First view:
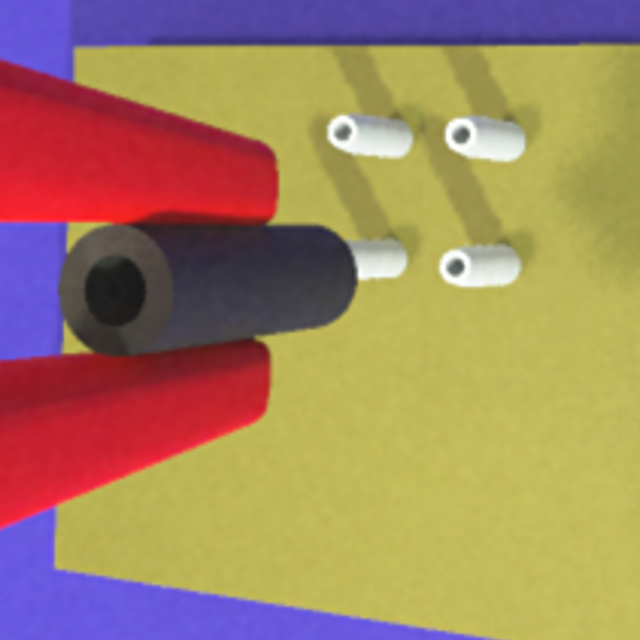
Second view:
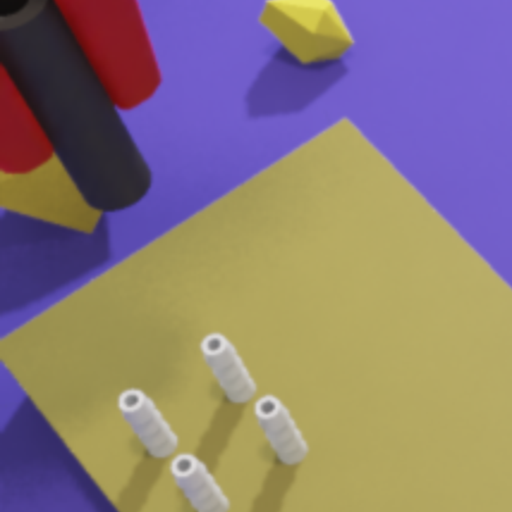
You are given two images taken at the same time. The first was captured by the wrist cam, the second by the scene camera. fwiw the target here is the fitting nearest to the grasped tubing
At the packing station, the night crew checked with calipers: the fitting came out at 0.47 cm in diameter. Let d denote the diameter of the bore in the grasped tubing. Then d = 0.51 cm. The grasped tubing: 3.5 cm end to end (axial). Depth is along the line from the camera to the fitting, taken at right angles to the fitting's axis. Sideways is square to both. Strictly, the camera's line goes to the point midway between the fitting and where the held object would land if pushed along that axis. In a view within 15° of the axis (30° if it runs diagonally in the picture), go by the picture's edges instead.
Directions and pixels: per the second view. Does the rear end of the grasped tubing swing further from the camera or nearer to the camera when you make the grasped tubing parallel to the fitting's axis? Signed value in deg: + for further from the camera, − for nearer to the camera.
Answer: -3
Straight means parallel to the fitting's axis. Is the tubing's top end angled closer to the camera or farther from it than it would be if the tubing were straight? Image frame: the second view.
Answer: It's angled farther from the camera.
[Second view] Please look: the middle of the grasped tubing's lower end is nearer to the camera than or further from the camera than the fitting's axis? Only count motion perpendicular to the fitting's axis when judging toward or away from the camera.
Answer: Further
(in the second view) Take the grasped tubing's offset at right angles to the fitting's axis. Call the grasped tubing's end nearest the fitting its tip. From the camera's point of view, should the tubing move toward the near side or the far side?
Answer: Toward the near side.
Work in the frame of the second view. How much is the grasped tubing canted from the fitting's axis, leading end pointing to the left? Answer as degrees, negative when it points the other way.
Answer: 0
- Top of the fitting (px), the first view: (455, 267)
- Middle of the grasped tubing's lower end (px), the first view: (310, 276)
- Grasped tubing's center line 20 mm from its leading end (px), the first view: (210, 283)
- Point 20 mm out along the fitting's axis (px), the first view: (381, 270)
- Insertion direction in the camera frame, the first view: [0.43, 0.02, 0.90]
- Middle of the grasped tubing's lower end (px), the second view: (117, 185)
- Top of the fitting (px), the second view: (214, 344)
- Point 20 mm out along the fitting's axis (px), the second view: (173, 275)
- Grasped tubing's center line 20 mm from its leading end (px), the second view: (58, 85)
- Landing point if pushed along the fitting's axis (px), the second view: (206, 335)
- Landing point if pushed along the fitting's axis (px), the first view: (473, 268)
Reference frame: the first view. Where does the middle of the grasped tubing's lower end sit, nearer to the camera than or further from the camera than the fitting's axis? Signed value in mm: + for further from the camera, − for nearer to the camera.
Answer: -2.2
